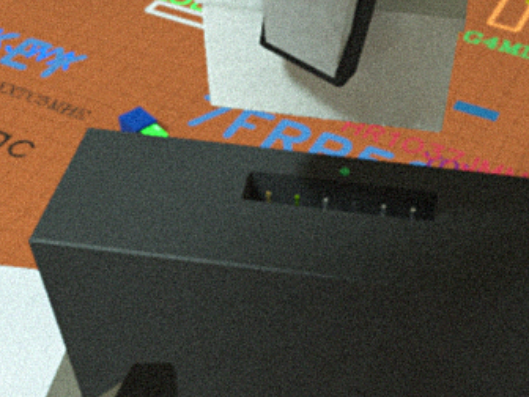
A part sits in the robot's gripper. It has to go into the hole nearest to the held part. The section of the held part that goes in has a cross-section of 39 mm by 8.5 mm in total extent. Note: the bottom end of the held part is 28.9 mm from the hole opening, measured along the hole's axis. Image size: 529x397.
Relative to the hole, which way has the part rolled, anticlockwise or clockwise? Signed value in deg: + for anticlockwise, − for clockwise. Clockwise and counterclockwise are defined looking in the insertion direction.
-1
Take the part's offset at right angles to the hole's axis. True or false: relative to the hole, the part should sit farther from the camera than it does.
True
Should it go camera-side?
No.
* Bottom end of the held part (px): (328, 104)
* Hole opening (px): (340, 195)
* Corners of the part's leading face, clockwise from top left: (221, 77), (444, 103), (441, 133), (209, 106)
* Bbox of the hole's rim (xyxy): [240, 170, 438, 222]
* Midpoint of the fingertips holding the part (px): (336, 31)
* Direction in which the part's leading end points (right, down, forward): [-0.03, 0.64, 0.77]
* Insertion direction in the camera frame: [-0.03, 0.64, 0.77]
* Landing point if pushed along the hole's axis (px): (323, 228)
